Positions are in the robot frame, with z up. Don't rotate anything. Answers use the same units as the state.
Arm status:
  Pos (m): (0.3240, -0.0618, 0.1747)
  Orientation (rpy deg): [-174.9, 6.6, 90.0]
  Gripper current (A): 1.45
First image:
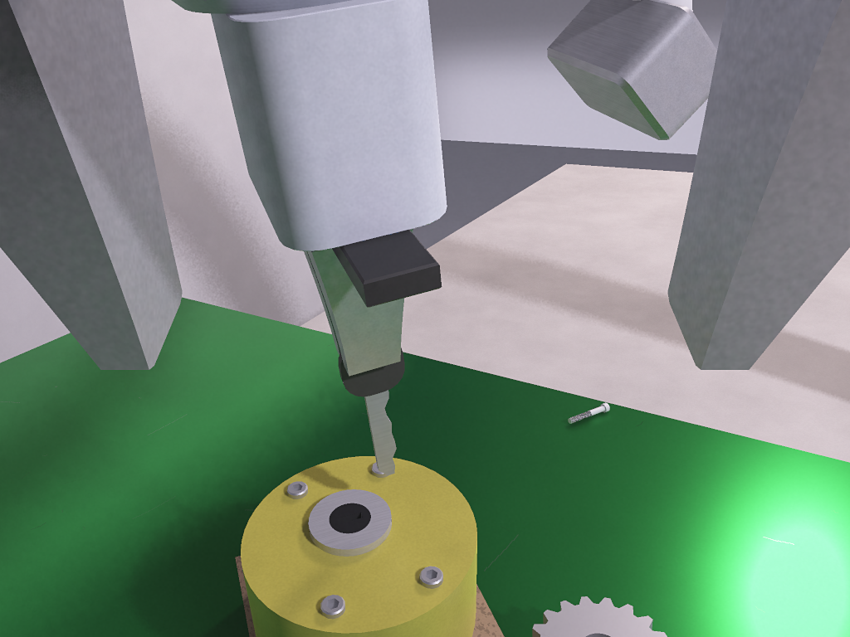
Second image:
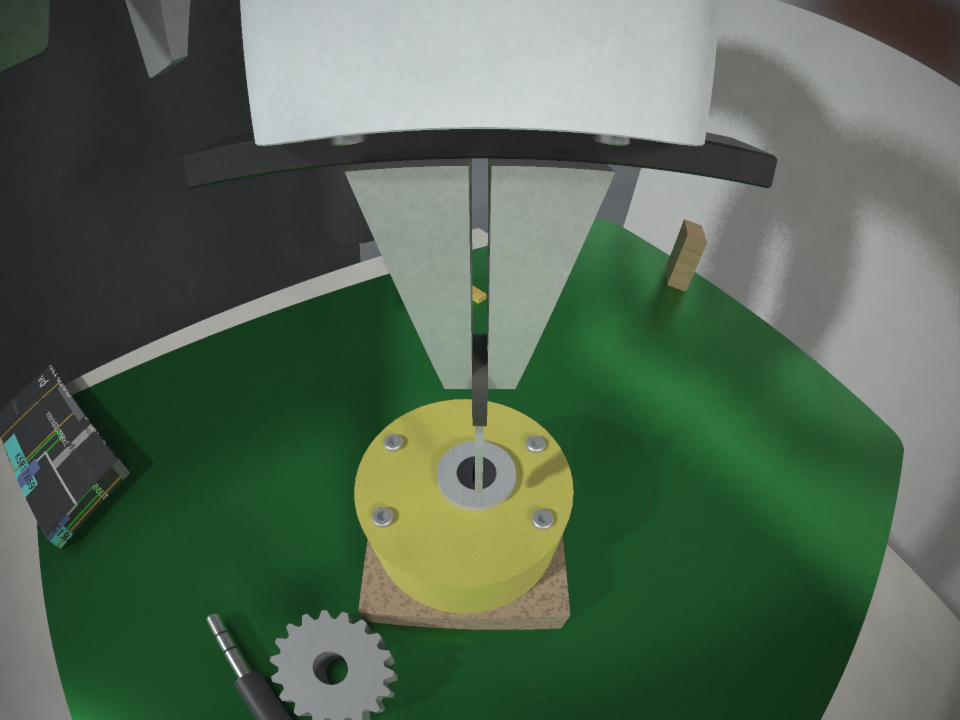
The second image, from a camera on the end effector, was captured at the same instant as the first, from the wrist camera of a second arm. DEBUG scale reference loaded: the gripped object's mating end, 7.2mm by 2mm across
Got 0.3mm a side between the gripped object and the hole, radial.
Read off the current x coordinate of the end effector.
0.3240 m
